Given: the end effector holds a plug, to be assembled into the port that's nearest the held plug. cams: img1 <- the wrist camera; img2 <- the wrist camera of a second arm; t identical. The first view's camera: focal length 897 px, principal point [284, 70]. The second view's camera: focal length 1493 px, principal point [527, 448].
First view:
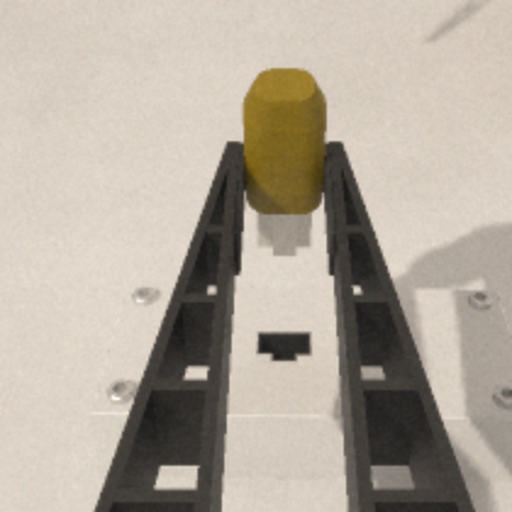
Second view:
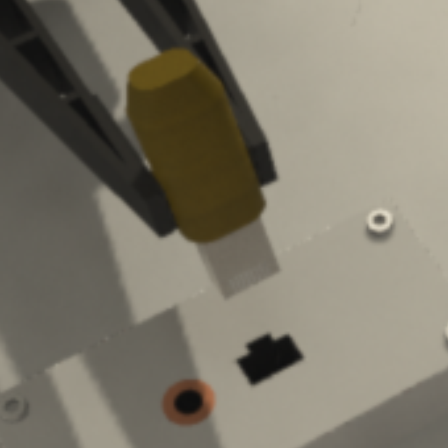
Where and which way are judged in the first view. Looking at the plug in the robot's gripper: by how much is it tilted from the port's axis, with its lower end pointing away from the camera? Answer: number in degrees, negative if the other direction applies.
18
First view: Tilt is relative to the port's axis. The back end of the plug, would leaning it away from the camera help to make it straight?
Yes
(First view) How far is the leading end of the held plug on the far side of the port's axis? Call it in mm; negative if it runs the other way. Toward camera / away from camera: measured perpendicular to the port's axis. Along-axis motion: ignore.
-0.1
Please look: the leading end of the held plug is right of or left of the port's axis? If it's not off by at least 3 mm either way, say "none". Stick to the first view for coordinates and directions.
none
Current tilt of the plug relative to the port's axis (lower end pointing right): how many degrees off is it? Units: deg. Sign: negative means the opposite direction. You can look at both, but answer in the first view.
0
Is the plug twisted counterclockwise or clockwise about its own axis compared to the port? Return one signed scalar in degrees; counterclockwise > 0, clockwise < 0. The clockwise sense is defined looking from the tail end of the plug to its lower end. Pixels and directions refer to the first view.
1
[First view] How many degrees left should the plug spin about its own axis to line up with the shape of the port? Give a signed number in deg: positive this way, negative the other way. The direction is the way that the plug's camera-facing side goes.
1
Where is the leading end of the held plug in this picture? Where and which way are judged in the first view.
[284, 236]
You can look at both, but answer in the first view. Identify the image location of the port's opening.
[284, 343]
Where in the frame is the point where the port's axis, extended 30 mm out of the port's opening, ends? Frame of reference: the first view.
[284, 237]
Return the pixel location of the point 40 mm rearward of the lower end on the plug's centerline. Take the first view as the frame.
[284, 107]
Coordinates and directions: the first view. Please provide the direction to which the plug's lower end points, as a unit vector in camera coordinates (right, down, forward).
[0.00, 0.74, 0.67]
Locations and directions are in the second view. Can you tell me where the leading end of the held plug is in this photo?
[246, 277]
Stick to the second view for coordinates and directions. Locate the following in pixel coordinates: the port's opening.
[270, 359]
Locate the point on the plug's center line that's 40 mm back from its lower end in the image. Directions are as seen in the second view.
[174, 99]
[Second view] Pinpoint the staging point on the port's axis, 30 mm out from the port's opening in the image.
[246, 278]
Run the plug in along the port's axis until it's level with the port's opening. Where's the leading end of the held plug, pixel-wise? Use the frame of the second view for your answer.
[270, 359]
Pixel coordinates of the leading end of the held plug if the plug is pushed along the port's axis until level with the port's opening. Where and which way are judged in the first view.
[284, 343]
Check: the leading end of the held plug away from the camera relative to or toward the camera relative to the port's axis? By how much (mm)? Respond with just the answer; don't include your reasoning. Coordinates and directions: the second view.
away, 0.1 mm
